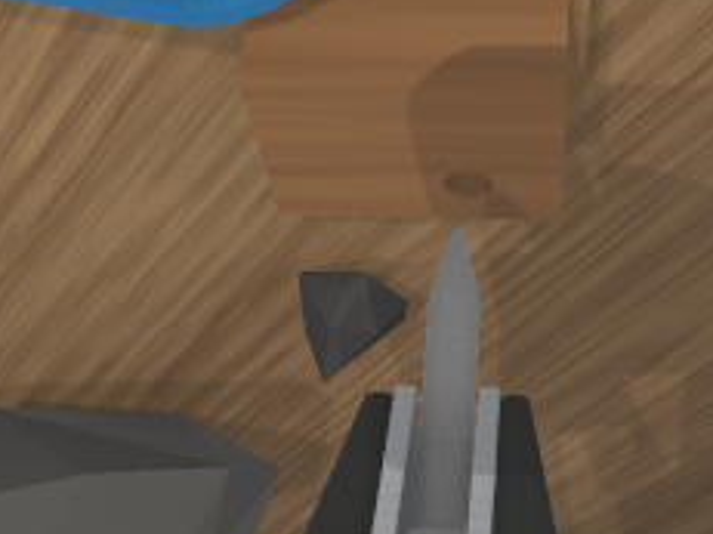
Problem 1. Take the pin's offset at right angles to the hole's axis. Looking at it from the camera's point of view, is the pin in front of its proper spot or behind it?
front
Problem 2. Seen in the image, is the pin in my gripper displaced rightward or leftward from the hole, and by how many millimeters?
Leftward, 1 mm
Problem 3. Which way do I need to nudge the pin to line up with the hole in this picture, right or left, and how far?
Right, 1 mm
